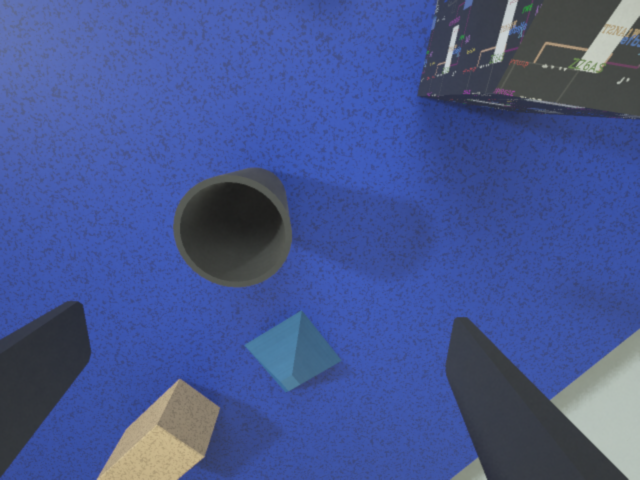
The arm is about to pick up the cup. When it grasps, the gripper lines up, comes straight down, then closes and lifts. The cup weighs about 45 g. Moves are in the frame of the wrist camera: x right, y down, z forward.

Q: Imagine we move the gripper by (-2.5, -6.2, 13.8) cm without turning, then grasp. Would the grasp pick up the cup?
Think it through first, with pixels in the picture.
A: Open fingertips: (181, 174) and (333, 181)
Their height above the table: 3.8 cm
Way in: clear.
The fingers overlap it by 4.4 cm from their tips.
Width at the pads: 5.7 cm
Once gripped, the pads press on it about 20° from head-on.
Weight: about 45 g
Center of mass: (246, 212), 2.2 cm horizontally from the middle of where it's gripped
The pads can hold that.
Answer: Yes
